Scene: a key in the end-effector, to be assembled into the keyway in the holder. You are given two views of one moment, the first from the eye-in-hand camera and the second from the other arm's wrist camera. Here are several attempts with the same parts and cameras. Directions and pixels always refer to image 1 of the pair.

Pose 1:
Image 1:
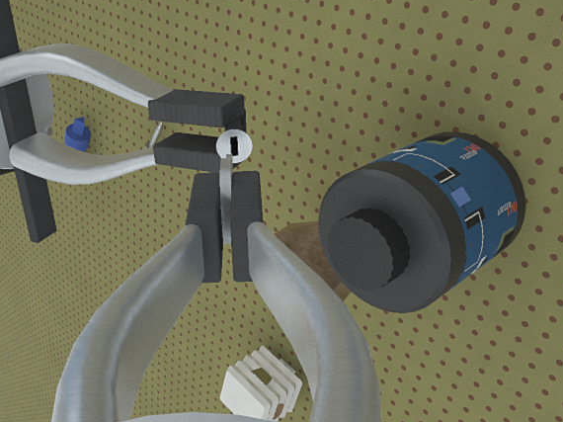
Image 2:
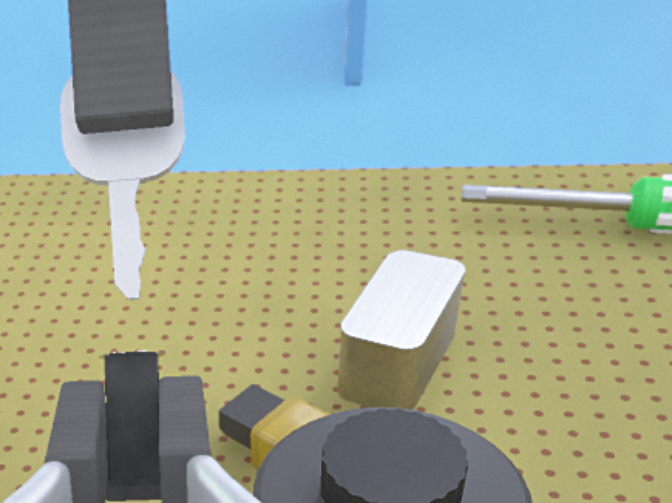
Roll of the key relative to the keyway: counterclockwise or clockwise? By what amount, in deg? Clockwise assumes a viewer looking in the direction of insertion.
0°
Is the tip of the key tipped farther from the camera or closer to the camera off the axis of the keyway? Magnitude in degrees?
2° farther
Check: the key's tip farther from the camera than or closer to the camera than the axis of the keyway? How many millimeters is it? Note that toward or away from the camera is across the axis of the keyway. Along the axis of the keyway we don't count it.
1 mm farther
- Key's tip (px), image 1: [229, 160]
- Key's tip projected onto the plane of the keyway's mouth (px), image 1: [230, 148]
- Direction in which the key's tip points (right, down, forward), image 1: [0.06, -0.42, 0.90]

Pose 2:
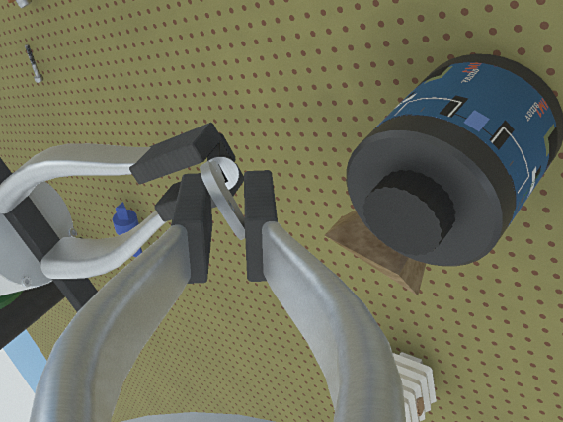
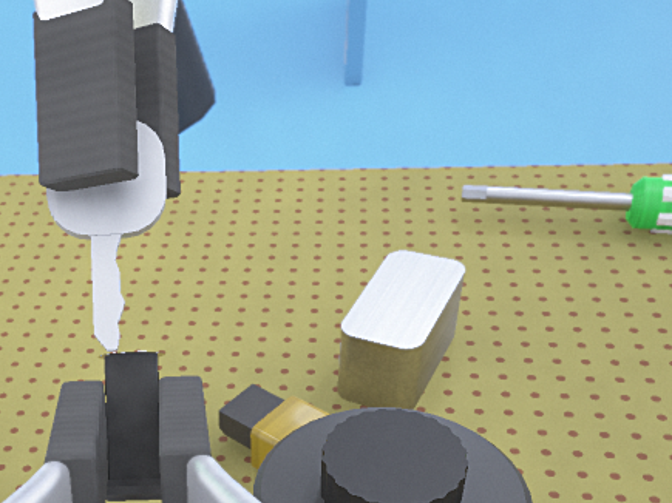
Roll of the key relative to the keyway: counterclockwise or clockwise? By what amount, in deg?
2° counterclockwise
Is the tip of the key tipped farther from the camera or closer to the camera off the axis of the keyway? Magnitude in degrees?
3° farther
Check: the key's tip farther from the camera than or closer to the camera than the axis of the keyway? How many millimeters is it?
3 mm closer
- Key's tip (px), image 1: [216, 166]
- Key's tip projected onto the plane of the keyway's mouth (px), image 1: [216, 165]
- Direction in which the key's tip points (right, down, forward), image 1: [-0.05, -0.35, 0.93]

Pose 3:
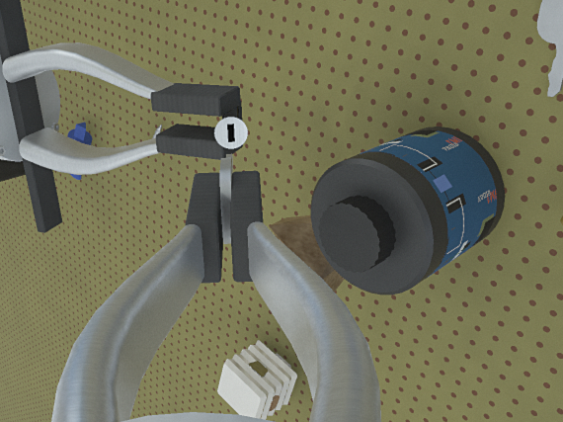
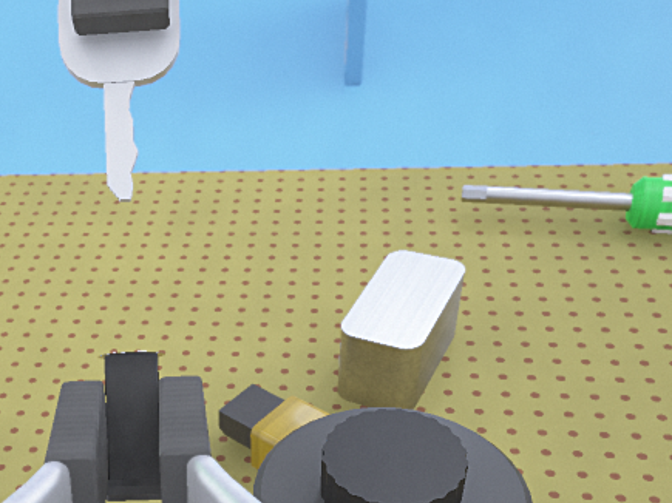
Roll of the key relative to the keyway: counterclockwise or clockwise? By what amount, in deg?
0°
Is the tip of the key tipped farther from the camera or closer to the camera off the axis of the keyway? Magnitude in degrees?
0°
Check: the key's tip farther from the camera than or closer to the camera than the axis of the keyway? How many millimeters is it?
0 mm
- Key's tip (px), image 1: [229, 160]
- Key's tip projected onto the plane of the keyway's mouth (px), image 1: [231, 133]
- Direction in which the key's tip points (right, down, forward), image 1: [0.06, -0.42, 0.90]

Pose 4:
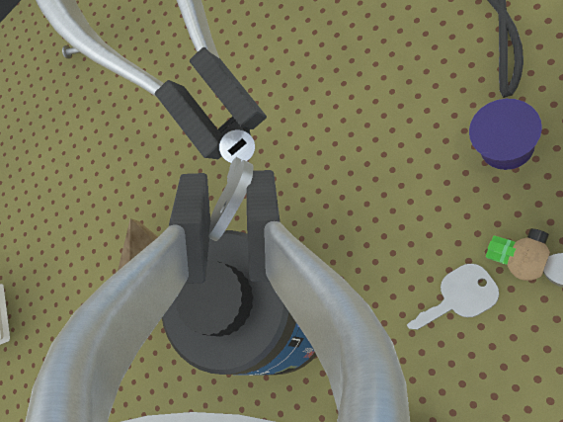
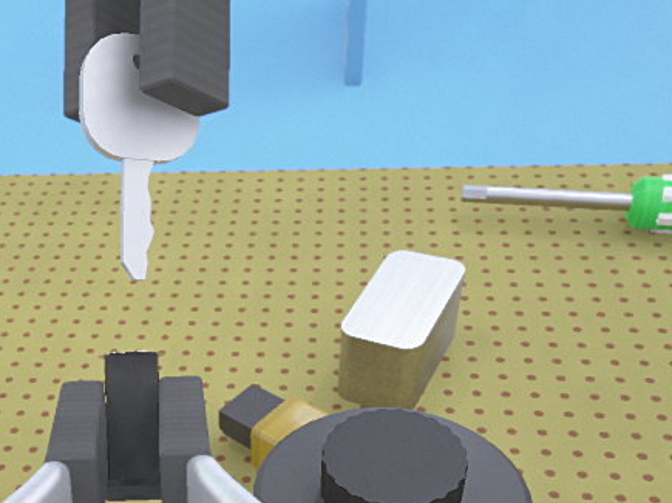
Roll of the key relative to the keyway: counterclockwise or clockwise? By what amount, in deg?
21° counterclockwise
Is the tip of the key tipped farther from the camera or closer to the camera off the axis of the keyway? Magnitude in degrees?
1° farther
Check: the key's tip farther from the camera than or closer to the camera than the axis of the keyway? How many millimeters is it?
1 mm farther
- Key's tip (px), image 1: [234, 163]
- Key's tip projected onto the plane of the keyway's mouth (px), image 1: [233, 150]
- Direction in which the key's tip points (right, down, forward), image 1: [0.10, -0.39, 0.92]

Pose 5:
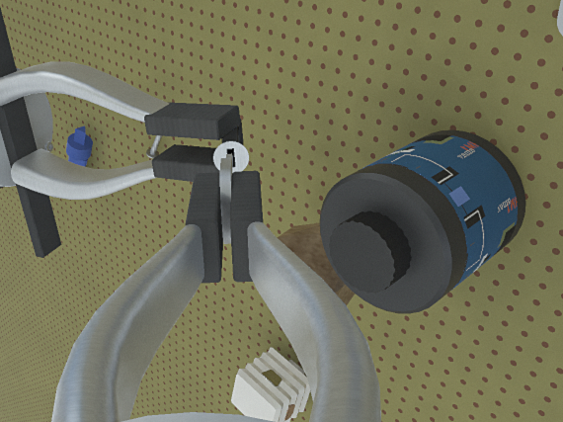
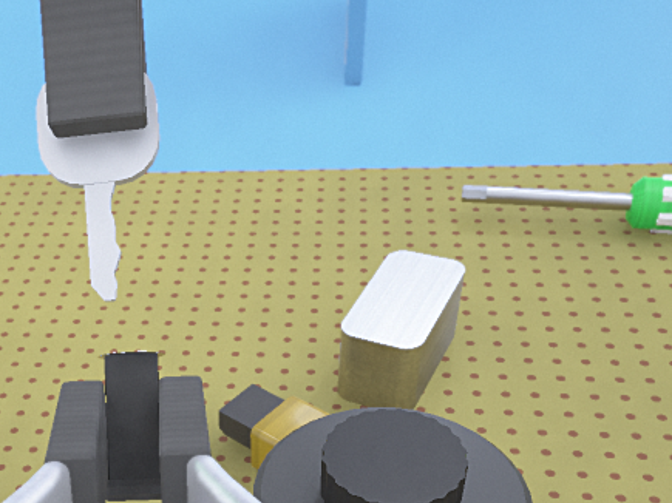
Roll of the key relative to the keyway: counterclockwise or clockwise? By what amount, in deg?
2° clockwise
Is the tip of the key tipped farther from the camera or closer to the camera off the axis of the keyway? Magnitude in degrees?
2° farther
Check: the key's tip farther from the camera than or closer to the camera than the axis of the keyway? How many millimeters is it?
4 mm closer
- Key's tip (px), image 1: [229, 160]
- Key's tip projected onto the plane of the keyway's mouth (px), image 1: [230, 148]
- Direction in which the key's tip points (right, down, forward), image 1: [0.06, -0.42, 0.90]

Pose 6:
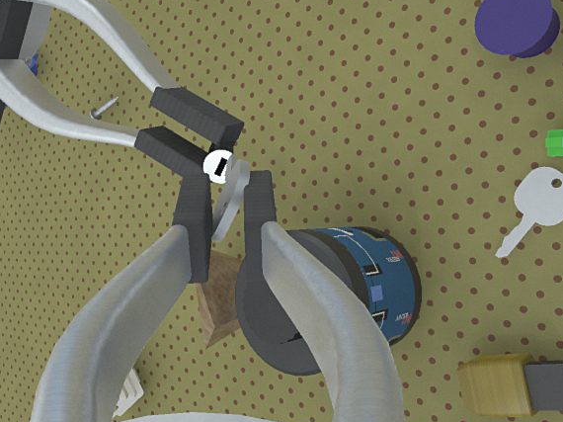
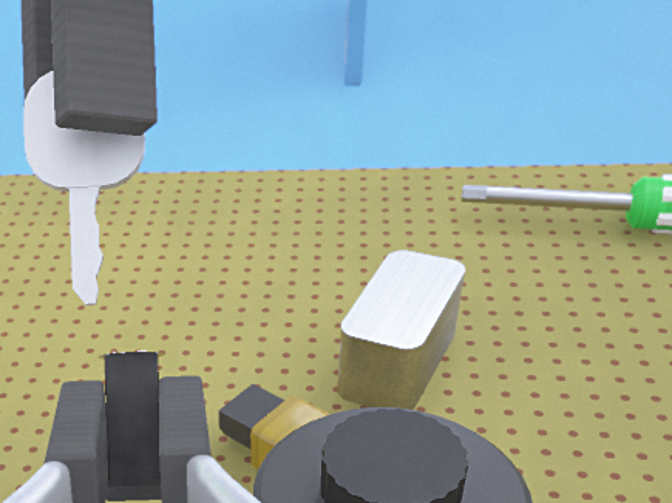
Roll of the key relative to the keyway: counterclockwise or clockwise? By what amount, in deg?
0°
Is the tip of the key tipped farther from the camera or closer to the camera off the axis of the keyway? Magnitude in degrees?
0°
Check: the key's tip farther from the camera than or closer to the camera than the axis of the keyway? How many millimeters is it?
7 mm closer
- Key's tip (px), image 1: [230, 160]
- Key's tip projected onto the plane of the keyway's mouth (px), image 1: [231, 149]
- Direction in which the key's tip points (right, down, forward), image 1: [0.06, -0.42, 0.90]
